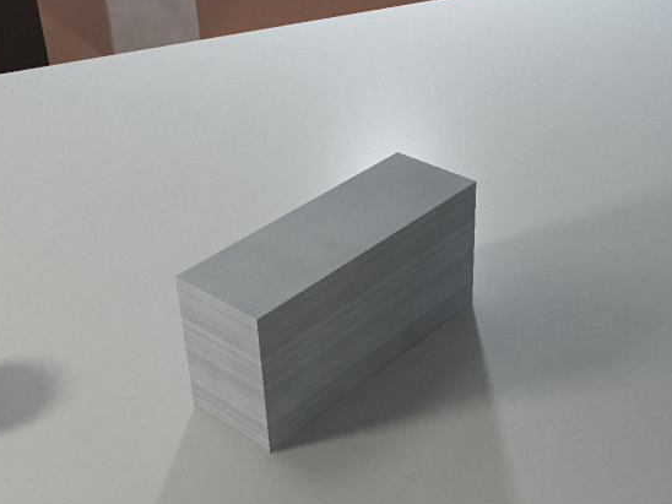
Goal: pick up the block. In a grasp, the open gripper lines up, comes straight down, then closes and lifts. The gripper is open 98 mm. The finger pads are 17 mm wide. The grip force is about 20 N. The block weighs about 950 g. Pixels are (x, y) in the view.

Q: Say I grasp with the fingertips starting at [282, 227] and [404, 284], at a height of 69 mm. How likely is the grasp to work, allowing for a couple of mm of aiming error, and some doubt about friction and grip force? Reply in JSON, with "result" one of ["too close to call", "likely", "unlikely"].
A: {"result": "likely"}
